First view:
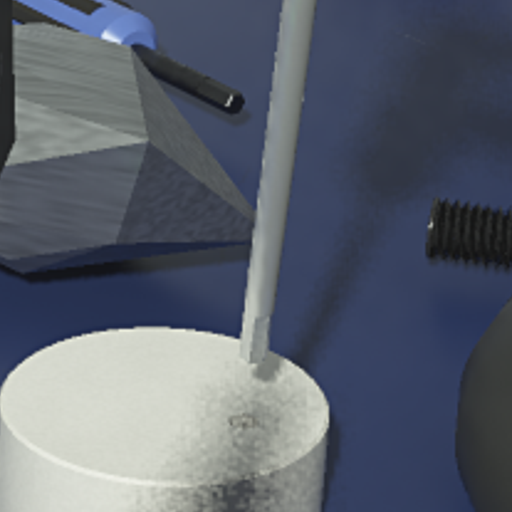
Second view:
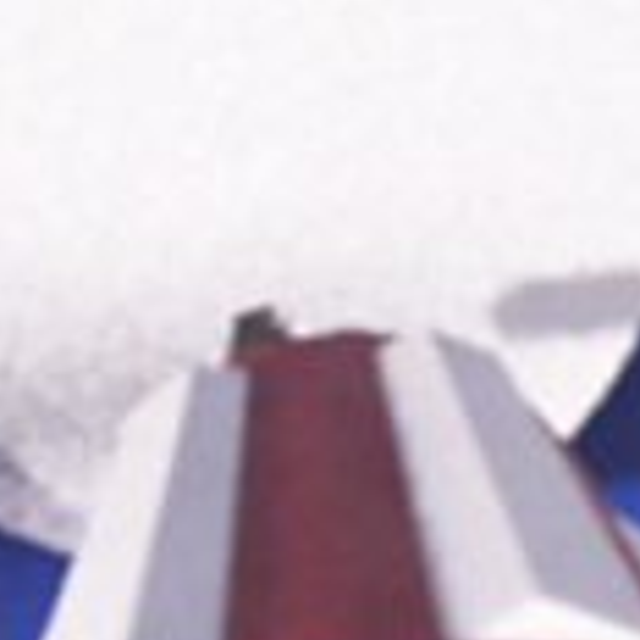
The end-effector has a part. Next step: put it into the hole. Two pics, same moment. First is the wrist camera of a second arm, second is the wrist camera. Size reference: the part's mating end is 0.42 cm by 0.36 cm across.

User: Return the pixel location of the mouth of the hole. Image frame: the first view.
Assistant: x=243, y=421
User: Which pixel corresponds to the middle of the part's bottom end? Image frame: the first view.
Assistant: x=253, y=355
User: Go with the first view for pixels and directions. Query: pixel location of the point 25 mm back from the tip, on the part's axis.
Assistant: x=269, y=231
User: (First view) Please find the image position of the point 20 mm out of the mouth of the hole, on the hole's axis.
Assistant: x=252, y=295
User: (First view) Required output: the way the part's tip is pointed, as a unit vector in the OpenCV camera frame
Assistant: [-0.10, 0.73, 0.68]
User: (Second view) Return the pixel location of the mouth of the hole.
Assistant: x=266, y=344
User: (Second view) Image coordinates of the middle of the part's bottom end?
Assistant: x=325, y=348
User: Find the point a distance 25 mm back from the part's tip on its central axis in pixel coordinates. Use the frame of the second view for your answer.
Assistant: x=330, y=396
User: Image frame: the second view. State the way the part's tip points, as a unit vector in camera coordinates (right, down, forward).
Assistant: [-0.05, -0.10, 0.99]
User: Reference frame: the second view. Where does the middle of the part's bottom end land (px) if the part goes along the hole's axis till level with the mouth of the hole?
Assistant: x=252, y=361
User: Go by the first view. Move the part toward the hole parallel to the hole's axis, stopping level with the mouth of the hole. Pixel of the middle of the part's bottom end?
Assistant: x=248, y=425
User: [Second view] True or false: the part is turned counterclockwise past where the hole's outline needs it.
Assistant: False
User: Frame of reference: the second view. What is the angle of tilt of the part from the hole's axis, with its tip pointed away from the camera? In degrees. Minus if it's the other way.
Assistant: 20.8
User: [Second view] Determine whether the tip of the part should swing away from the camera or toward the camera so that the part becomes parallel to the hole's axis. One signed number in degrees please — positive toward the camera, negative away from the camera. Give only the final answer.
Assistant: 20.8
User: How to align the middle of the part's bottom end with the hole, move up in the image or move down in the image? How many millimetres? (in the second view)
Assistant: Up, 0.8 mm
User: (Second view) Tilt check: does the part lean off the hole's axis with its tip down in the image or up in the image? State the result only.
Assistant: Up
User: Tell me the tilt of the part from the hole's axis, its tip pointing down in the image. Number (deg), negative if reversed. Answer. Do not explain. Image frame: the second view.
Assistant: -4.8
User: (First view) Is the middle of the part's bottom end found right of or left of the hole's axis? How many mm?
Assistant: Right, 0.7 mm
